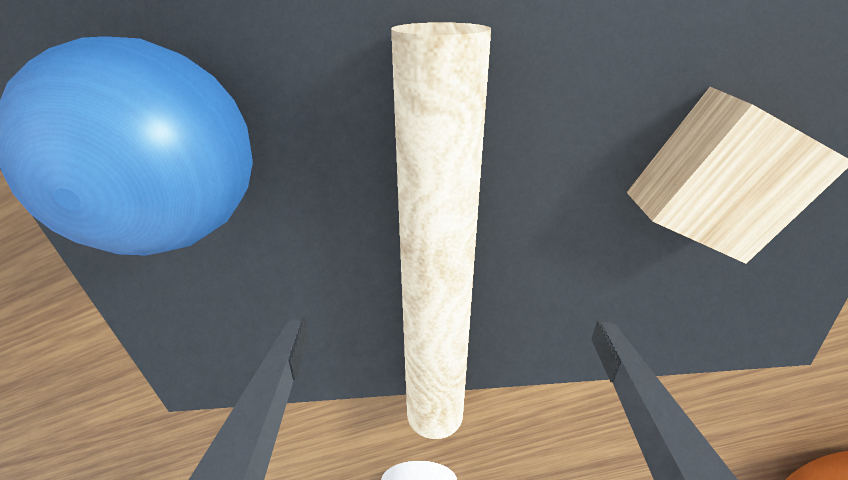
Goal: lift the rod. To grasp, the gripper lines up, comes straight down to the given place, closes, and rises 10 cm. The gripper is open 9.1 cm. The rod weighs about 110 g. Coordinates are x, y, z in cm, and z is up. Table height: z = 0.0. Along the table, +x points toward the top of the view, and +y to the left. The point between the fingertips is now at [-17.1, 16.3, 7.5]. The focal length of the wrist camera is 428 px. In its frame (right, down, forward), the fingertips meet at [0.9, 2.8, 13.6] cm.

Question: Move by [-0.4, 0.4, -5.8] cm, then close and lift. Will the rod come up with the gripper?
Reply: Yes.

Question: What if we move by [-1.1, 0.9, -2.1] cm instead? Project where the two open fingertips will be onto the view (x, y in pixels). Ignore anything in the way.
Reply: [300, 309] and [544, 311]

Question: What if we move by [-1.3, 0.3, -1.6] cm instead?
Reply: [315, 321] and [564, 323]
